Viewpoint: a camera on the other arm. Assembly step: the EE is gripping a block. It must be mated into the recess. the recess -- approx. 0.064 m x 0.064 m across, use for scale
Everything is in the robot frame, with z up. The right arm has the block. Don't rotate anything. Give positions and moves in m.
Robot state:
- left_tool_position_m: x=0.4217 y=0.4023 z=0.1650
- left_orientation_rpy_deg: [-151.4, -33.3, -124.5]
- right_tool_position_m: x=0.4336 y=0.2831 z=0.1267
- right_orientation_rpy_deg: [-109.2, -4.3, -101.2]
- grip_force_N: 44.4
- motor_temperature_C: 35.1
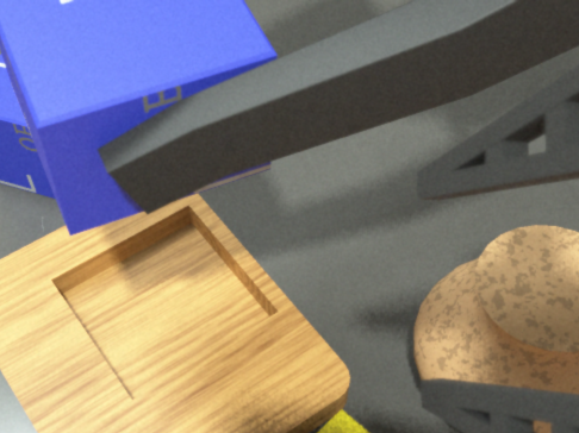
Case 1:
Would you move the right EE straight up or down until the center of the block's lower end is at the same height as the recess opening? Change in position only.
x=0.0000 y=0.0000 z=-0.0919
